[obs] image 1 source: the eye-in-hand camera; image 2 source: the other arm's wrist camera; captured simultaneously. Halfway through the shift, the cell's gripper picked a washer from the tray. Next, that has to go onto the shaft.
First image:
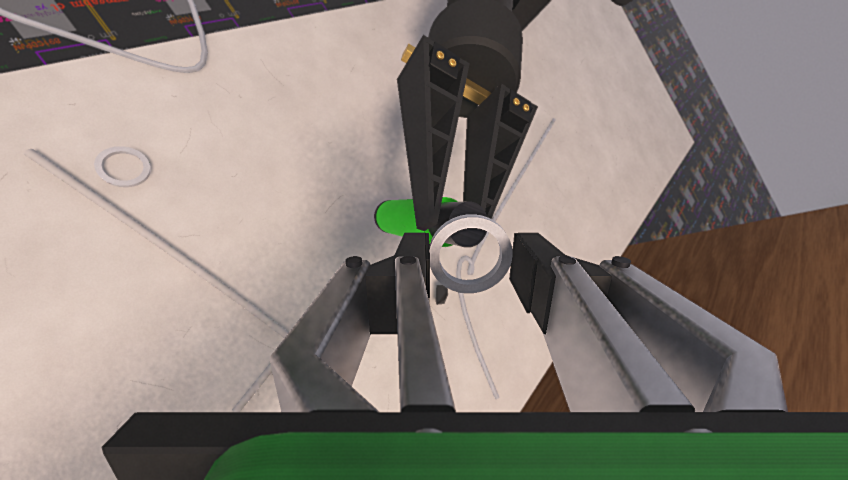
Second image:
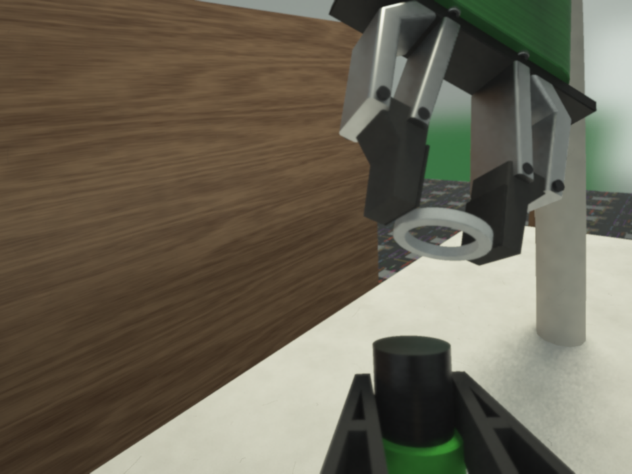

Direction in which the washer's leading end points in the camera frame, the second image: [-0.25, 0.89, -0.37]
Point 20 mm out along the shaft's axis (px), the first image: x=492, y=227
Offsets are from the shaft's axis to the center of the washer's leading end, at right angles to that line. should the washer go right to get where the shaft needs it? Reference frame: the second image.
no
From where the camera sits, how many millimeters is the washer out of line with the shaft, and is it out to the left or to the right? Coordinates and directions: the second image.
10.2 mm, to the right
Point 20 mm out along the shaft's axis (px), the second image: x=408, y=277
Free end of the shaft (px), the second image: x=410, y=344
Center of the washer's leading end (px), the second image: x=440, y=242
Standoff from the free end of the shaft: 29.9 mm
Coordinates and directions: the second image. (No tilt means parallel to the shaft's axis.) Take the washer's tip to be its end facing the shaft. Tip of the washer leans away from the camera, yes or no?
No
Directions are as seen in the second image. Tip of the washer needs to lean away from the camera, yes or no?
Yes
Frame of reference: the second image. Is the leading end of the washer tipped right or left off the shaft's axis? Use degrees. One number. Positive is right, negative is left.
-10
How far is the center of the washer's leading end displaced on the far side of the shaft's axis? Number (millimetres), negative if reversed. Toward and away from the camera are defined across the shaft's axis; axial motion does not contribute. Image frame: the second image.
+16.9
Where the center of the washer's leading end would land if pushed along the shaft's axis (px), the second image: x=444, y=332
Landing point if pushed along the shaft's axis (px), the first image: x=436, y=244
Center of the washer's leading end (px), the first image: x=469, y=252
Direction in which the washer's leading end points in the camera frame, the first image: [0.00, -0.37, 0.93]
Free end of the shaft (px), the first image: x=468, y=224
